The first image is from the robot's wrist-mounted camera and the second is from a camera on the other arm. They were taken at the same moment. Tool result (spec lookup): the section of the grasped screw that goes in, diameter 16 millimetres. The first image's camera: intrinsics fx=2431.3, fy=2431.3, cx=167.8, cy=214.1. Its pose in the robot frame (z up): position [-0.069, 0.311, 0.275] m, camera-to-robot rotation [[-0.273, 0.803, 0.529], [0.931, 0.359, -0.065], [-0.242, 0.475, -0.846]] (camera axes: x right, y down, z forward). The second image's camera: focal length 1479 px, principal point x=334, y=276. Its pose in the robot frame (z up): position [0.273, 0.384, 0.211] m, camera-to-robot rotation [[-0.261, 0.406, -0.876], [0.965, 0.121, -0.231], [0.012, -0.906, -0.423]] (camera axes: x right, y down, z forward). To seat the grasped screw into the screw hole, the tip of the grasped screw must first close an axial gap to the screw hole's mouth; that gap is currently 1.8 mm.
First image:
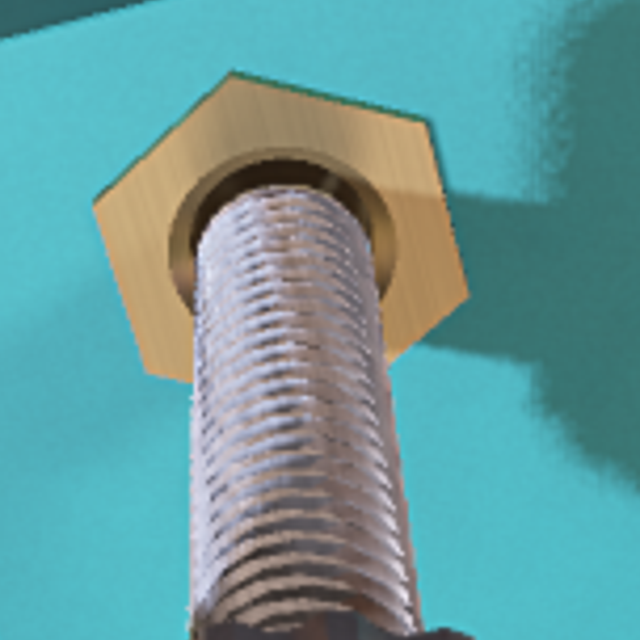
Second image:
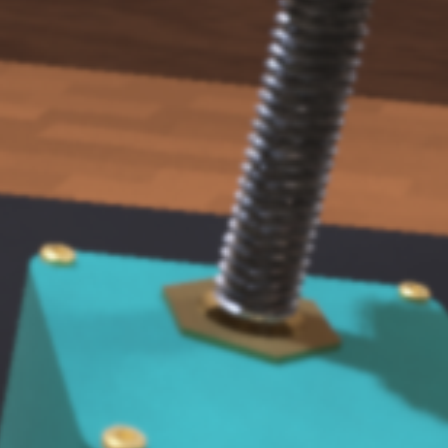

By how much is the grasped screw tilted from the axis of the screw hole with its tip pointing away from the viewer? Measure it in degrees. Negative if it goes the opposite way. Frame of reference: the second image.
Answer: 0
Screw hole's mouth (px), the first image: x=282, y=251
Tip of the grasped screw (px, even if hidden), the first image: x=283, y=262
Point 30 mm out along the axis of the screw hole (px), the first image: x=292, y=424
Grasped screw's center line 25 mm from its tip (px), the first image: x=292, y=403
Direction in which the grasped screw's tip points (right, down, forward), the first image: [0.02, -0.43, 0.90]
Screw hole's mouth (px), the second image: x=251, y=313
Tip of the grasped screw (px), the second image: x=254, y=304
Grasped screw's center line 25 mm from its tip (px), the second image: x=285, y=175
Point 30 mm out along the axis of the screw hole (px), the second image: x=289, y=158
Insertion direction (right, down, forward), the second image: [-0.24, 0.91, 0.35]
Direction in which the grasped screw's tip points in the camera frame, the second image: [-0.24, 0.91, 0.34]
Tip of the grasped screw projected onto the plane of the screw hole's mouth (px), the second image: x=252, y=313
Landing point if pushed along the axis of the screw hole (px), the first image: x=283, y=252
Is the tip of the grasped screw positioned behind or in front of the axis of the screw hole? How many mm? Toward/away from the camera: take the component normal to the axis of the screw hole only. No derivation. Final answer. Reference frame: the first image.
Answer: 0 mm
